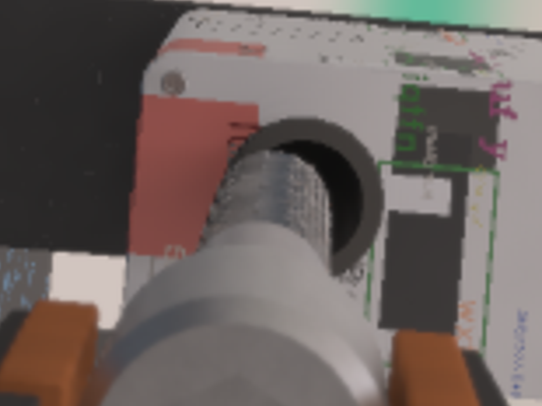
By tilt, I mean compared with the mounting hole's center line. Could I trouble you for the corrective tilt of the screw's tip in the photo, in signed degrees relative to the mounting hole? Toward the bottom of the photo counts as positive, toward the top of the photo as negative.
-2°
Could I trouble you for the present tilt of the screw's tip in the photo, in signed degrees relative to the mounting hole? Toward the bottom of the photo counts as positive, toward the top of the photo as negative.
+2°
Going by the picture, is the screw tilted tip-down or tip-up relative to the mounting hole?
tip-down
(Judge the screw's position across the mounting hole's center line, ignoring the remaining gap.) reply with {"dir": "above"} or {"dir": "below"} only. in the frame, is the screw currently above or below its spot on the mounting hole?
{"dir": "below"}
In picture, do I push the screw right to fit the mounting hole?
Yes
